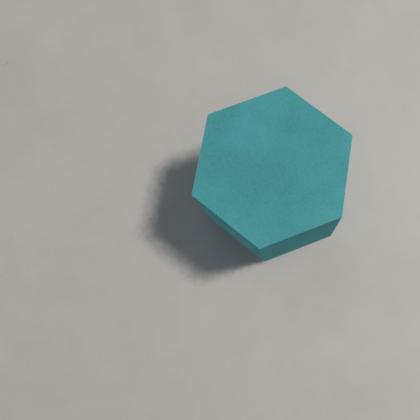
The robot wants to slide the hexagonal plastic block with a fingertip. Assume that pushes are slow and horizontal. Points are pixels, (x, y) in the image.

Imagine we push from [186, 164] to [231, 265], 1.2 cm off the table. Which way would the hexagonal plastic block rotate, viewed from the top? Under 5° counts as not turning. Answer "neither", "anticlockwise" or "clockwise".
anticlockwise
